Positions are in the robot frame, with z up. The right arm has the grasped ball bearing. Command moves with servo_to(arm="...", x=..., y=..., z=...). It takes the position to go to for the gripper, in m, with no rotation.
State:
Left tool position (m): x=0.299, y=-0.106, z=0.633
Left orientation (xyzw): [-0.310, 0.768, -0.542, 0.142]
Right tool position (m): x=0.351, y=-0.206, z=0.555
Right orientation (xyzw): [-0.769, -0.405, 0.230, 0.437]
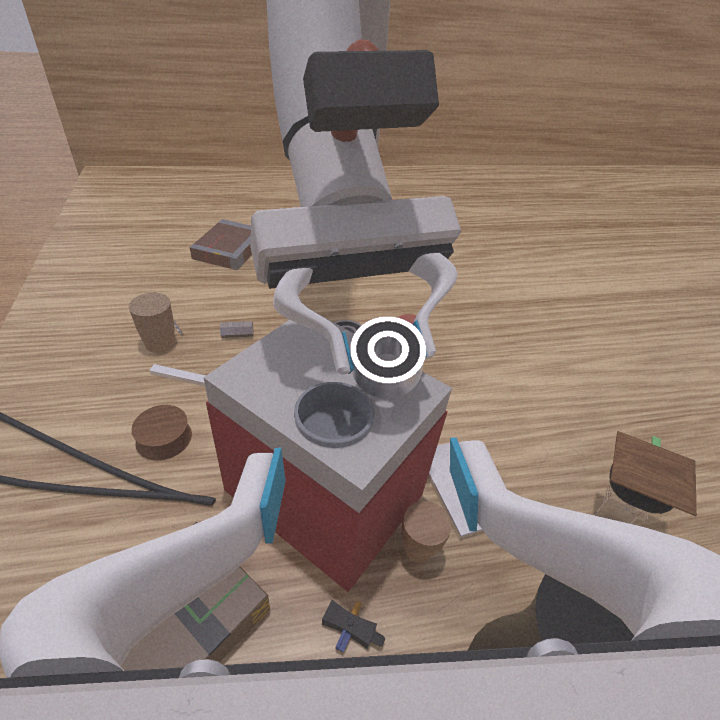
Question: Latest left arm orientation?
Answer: [-0.310, 0.768, -0.542, 0.142]

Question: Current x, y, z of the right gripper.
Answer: x=0.351, y=-0.206, z=0.555

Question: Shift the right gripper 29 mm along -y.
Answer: servo_to(arm="right", x=0.351, y=-0.235, z=0.555)

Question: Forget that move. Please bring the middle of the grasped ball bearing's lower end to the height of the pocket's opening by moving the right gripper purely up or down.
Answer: servo_to(arm="right", x=0.351, y=-0.206, z=0.537)
